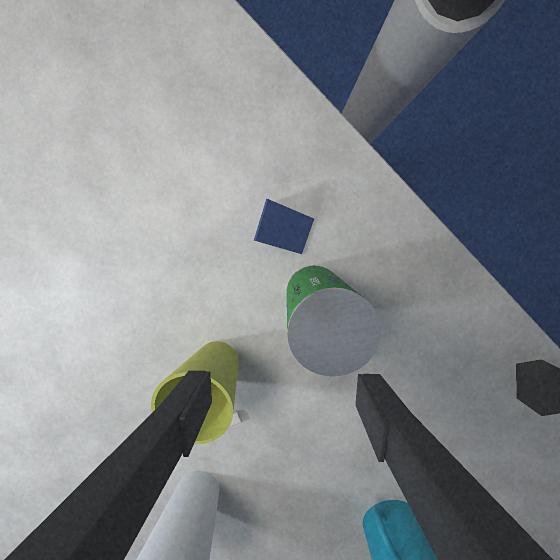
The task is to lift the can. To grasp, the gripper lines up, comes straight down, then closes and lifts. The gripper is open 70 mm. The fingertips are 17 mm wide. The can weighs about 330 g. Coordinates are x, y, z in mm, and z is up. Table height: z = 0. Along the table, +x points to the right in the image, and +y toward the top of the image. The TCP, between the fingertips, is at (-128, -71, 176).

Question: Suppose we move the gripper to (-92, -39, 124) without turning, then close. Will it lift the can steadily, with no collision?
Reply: No.

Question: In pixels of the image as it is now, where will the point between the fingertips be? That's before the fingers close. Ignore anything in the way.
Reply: (337, 295)

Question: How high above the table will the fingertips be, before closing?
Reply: 124 mm
